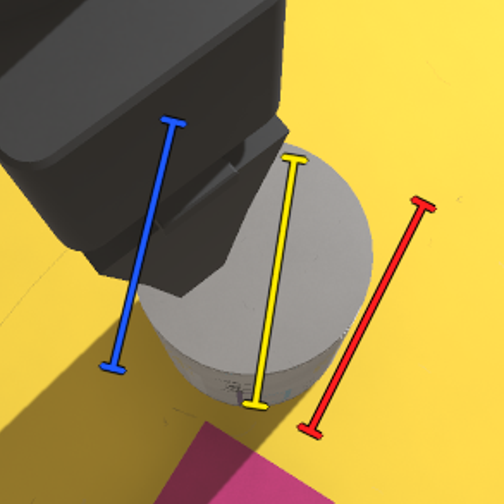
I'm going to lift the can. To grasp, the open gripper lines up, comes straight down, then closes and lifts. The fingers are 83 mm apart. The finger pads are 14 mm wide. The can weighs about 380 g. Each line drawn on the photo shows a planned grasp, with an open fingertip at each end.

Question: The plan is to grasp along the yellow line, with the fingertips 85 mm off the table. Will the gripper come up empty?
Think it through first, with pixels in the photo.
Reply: Open fingertips: (255, 405) and (294, 158)
Way in: clear.
The fingers overlap it by 25 mm from their tips.
Width at the pads: 73 mm
Once gripped, the pads press on it head-on.
Weight: about 380 g
Center of mass: (252, 288), 8 mm horizontally from the middle of where it's gripped
The pads can hold that.
Answer: No.
